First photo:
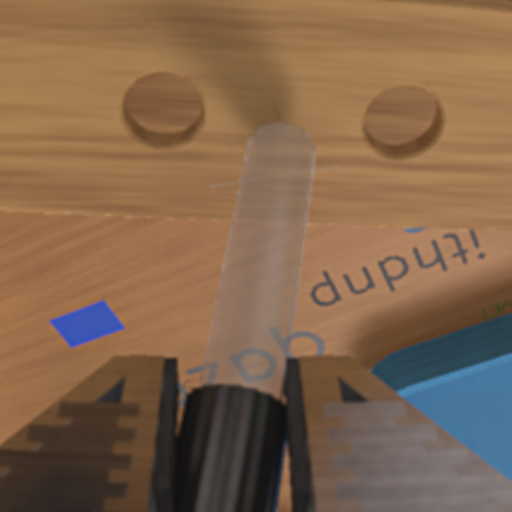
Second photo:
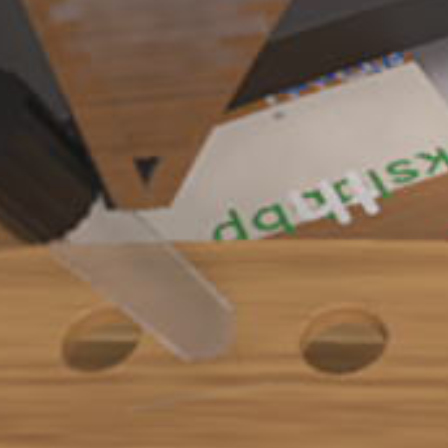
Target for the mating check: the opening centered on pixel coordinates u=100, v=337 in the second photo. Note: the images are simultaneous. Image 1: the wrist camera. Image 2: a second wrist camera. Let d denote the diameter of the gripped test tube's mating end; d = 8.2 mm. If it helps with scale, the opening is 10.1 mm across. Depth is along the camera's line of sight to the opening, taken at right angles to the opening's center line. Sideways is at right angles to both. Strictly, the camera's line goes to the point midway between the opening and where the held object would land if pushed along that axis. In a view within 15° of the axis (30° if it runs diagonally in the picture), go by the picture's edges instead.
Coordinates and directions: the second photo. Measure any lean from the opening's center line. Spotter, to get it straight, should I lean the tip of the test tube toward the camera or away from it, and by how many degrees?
Toward the camera, 12°

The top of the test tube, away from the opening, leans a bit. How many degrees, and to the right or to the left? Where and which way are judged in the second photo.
16° to the left

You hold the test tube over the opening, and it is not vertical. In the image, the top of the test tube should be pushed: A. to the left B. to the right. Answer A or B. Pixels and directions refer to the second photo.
B

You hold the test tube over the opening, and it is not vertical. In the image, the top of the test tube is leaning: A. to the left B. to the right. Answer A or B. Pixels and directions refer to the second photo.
A

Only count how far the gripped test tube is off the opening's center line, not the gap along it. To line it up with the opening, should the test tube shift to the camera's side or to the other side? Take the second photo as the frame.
the other side

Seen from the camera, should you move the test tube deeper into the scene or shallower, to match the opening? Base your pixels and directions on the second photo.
Deeper

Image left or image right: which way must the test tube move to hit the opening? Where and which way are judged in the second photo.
Image left

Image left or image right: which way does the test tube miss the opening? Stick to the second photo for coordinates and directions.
Image right
